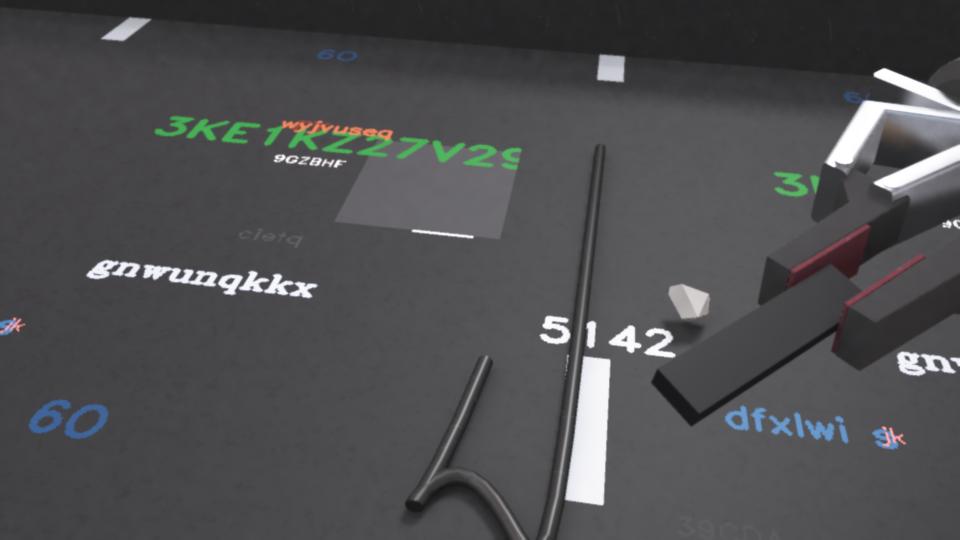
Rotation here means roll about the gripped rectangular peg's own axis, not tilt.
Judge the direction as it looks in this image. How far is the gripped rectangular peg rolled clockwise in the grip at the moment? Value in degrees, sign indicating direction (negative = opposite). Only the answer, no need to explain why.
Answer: +14
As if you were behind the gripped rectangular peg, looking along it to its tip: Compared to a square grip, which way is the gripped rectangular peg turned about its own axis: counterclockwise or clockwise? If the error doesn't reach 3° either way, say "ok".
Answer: Counterclockwise
